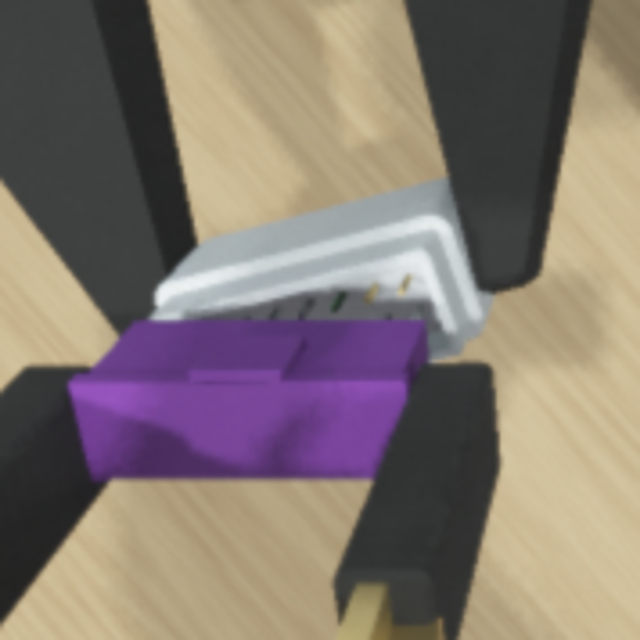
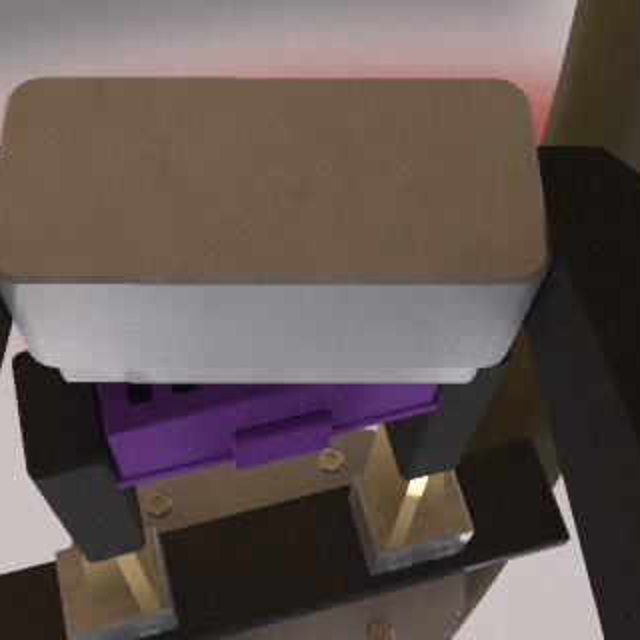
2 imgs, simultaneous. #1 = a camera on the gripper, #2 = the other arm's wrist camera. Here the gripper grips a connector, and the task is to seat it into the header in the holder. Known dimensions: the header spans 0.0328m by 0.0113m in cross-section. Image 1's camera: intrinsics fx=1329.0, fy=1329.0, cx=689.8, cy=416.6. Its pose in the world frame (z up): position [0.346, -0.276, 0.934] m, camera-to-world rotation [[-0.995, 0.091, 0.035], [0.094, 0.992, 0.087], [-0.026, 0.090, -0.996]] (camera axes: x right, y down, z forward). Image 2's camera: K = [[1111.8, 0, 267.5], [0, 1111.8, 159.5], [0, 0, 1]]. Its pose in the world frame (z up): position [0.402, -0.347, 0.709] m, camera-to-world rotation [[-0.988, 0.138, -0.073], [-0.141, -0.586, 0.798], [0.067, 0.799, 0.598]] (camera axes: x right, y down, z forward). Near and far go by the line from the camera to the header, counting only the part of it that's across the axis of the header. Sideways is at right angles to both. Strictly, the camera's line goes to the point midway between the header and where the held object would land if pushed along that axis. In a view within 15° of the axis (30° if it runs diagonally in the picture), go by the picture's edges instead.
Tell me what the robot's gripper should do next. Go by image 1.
Roll the connector 14 degrees anticlockwise, as seen from its back end. Then push it straight in.
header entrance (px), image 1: (304, 338)
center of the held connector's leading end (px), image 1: (288, 363)
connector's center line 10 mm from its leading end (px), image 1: (263, 403)
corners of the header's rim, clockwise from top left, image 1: (155, 328), (419, 261), (451, 348), (196, 411)
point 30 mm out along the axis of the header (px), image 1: (227, 464)
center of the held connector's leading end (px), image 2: (266, 338)
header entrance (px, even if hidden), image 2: (268, 309)
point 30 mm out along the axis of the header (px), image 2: (268, 417)
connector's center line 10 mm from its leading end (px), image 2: (267, 375)
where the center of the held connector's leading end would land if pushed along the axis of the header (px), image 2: (266, 309)
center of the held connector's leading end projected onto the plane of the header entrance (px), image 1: (303, 338)

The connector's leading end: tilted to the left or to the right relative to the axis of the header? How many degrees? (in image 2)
0 degrees
